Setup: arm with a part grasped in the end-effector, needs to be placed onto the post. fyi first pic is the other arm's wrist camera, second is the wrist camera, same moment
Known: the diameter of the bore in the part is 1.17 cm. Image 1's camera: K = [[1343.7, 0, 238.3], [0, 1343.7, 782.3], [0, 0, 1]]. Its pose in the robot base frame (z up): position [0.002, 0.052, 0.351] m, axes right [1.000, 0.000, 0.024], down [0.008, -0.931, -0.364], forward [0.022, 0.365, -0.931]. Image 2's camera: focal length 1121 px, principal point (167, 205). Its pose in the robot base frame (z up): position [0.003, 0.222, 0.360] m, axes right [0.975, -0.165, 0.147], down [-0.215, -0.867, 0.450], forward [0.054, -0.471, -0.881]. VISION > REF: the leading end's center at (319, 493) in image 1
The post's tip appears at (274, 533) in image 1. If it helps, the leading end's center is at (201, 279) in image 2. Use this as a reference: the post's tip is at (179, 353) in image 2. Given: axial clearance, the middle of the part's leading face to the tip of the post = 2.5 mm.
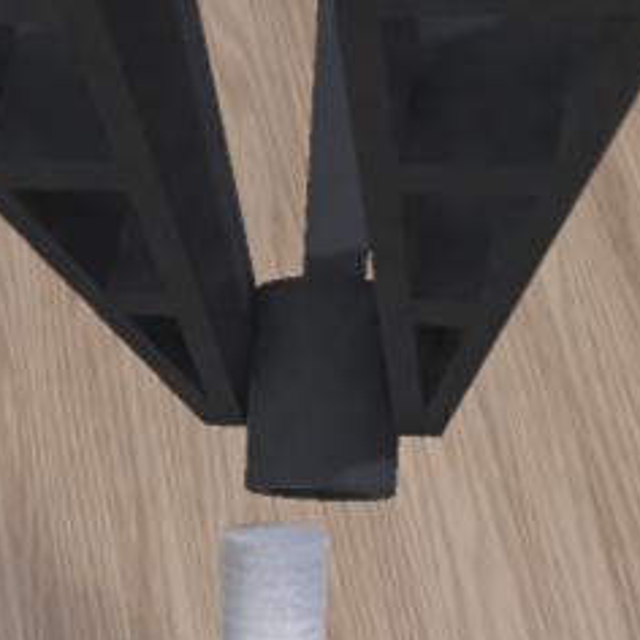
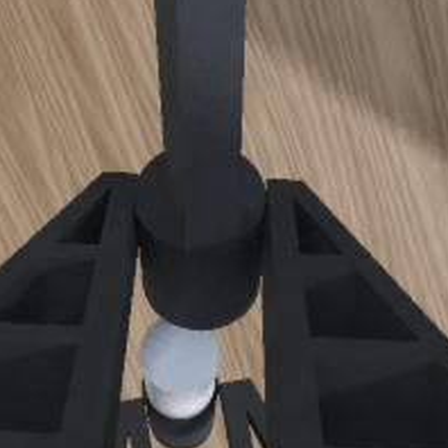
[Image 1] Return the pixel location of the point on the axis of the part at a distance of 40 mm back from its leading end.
(341, 117)
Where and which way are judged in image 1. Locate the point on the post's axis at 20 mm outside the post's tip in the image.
(279, 334)
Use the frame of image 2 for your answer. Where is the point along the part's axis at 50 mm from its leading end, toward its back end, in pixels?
(196, 41)
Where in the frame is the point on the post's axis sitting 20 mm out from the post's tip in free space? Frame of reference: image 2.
(178, 324)
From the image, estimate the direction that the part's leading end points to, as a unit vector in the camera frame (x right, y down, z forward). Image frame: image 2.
[0.04, 0.56, 0.83]
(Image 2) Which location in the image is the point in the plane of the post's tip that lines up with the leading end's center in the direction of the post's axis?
(201, 283)
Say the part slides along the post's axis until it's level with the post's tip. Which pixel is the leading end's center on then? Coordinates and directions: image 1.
(318, 515)
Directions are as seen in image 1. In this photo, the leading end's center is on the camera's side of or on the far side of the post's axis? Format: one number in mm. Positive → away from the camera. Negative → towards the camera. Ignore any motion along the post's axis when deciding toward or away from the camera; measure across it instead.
9.6
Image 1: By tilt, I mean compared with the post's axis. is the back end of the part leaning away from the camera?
yes
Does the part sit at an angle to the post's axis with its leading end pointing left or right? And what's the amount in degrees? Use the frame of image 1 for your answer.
left, 1°
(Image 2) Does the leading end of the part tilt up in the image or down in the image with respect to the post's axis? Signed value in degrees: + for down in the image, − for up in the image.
16
